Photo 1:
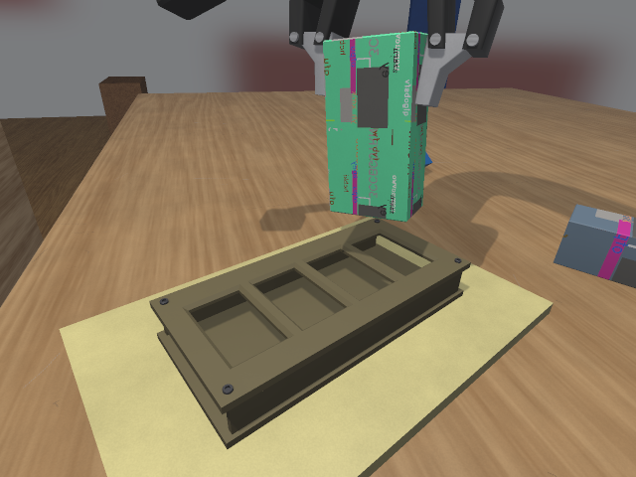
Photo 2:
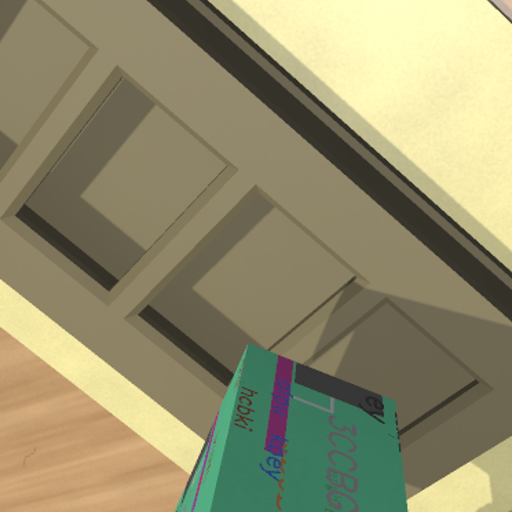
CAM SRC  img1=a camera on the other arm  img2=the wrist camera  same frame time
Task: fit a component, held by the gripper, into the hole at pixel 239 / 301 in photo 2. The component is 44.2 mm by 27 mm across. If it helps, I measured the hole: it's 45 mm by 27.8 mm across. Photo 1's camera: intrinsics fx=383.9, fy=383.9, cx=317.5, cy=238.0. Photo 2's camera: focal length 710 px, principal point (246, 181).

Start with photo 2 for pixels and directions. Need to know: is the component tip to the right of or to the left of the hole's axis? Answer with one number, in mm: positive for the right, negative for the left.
16.0
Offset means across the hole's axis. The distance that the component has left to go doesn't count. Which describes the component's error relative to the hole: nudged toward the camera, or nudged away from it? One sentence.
It's nudged away from the camera.
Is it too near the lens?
No
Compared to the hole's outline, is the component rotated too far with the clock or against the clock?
against
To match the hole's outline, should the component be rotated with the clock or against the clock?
with
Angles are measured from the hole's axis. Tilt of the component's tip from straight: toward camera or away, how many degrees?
Away, 6°
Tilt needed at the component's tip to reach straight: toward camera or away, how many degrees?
Toward, 6°
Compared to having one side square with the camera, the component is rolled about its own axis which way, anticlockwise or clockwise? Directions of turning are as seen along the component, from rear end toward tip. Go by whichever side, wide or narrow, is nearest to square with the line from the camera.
clockwise
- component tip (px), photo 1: (376, 209)
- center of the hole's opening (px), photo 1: (349, 269)
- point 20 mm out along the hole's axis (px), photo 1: (351, 238)
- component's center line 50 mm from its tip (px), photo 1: (376, 115)
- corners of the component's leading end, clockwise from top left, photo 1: (331, 211), (351, 198), (421, 207), (405, 222)
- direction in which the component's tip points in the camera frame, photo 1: [0.05, 0.92, 0.39]
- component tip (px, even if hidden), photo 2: (275, 463)
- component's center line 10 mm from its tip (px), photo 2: (270, 505)
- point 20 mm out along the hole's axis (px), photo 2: (217, 359)
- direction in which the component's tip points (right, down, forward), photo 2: [0.12, -0.33, 0.94]
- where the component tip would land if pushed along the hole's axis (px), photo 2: (300, 351)
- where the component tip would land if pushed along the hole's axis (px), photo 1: (370, 259)
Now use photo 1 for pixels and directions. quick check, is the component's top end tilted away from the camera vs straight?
yes
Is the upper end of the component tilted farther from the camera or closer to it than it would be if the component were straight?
farther
